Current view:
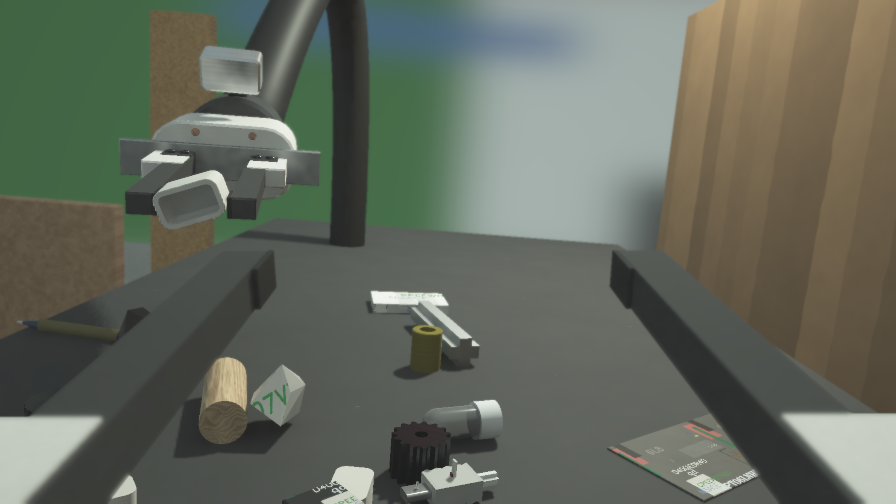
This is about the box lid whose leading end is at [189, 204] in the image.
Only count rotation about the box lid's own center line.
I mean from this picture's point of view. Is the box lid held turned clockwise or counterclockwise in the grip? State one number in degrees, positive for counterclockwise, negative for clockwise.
20
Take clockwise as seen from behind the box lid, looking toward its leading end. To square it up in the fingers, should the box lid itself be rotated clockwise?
no
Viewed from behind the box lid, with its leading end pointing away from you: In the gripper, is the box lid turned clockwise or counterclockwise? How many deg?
20° clockwise
